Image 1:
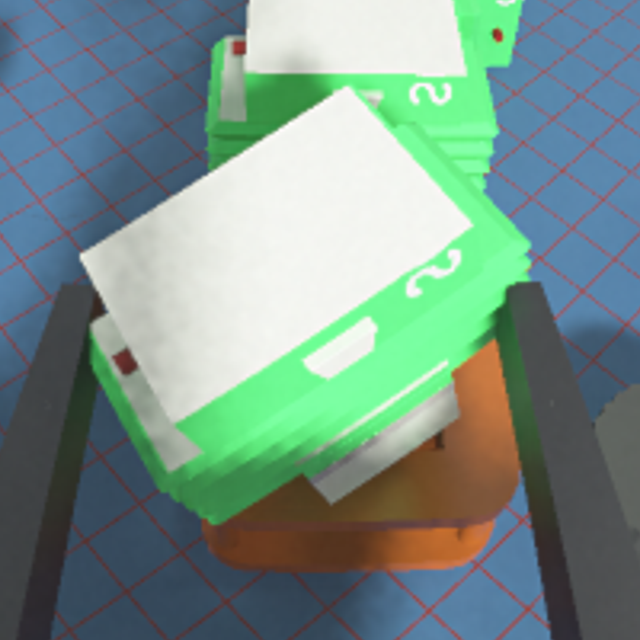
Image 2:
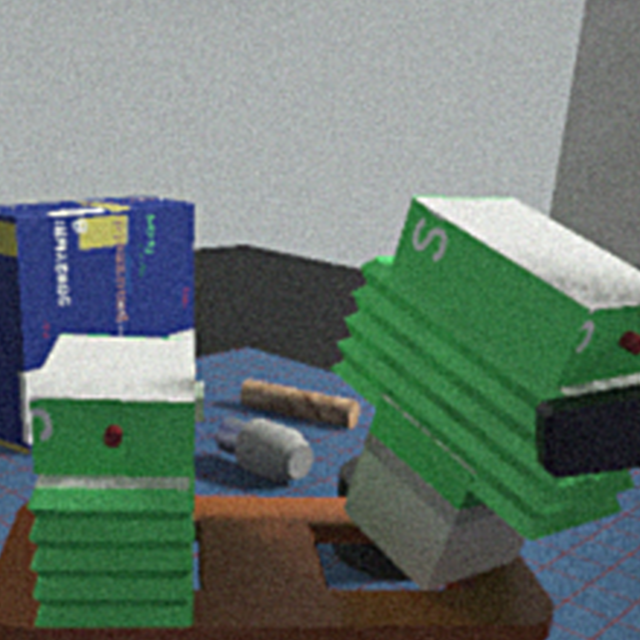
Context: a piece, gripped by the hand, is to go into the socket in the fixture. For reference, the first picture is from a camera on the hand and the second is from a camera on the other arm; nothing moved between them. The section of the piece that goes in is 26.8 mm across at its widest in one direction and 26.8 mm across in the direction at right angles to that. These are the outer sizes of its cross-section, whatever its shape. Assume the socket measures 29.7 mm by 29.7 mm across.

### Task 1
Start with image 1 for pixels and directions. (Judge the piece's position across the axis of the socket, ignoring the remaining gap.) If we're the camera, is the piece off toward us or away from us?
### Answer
toward us

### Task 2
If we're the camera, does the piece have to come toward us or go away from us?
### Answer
away from us

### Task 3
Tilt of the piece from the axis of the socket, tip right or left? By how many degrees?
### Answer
11 degrees right

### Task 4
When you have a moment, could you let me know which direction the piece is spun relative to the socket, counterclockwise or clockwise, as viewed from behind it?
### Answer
Counterclockwise

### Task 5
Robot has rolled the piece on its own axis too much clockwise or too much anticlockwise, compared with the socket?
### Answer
anticlockwise

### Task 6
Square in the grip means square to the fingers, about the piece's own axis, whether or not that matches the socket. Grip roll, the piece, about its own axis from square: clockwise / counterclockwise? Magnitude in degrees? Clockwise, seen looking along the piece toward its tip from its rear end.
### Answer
32 degrees counterclockwise

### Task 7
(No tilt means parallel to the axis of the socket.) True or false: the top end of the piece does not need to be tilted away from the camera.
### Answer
False

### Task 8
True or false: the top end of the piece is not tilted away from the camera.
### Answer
True
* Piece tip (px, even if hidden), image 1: [355, 405]
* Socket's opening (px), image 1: [354, 377]
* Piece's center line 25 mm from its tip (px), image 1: [329, 357]
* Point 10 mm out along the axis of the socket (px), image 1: [358, 350]
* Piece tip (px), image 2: [427, 538]
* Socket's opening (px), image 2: [389, 553]
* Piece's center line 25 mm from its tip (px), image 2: [468, 439]
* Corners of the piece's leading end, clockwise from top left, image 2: [346, 513], [431, 492], [509, 562], [423, 591]
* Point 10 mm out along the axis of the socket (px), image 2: [394, 510]
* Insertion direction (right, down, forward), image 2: [-0.07, 0.91, 0.42]
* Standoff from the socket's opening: 3.9 mm
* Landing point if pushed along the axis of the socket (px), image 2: [425, 554]
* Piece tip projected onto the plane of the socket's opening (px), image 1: [353, 414]

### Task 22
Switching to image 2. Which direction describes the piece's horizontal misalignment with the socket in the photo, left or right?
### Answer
Right

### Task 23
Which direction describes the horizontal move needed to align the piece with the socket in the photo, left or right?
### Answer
Left

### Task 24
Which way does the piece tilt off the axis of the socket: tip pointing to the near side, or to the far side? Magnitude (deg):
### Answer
10 degrees to the far side

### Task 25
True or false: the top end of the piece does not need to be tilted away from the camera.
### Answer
False
